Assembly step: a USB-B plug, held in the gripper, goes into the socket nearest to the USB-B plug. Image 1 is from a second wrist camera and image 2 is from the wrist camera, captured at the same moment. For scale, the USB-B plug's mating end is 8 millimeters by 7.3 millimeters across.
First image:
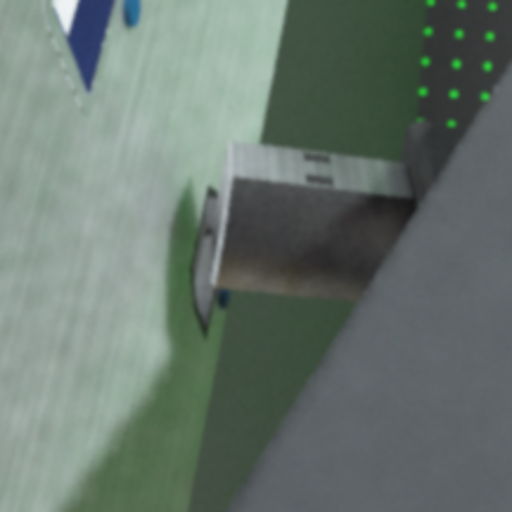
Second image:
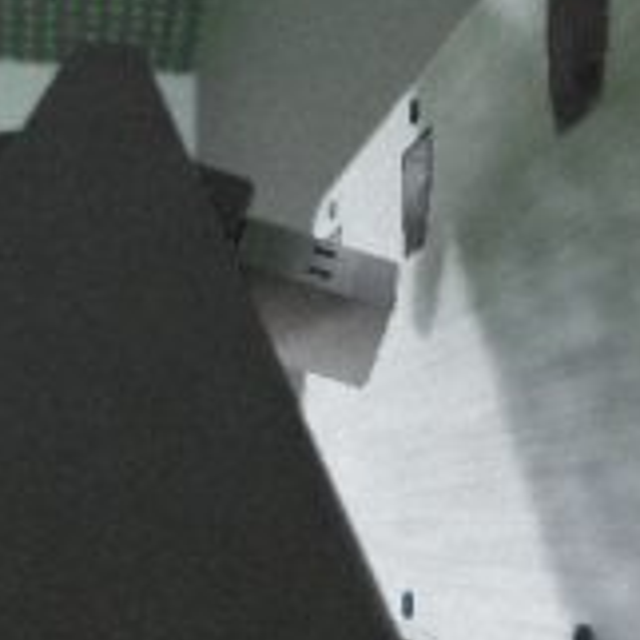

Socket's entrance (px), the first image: [208, 255]
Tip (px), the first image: [219, 208]
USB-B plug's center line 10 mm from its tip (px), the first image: [373, 226]
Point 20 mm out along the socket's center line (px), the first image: [489, 273]
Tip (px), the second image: [384, 329]
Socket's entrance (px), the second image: [415, 195]
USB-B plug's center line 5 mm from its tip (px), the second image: [317, 309]
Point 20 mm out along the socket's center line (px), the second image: [150, 176]
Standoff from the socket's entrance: 2.6 mm
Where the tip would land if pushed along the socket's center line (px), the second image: [419, 331]
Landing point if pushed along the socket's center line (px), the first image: [178, 205]
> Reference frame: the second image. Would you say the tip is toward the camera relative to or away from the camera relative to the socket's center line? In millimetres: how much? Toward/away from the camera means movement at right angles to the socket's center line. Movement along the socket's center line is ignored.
Toward, 3.8 mm
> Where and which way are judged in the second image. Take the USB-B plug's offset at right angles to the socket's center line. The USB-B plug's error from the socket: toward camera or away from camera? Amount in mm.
Toward camera, 3.8 mm.
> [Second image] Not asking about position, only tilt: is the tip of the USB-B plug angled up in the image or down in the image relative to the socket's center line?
Down
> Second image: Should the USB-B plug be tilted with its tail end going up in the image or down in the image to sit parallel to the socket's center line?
Down
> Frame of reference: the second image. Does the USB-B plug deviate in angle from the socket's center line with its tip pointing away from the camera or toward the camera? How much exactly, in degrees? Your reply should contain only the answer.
Toward, 7°
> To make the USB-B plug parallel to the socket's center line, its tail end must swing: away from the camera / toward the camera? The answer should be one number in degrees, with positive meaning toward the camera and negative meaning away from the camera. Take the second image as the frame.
7
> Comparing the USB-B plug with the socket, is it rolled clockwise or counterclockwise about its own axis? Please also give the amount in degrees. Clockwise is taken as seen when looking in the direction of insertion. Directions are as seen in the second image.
Clockwise, 36°
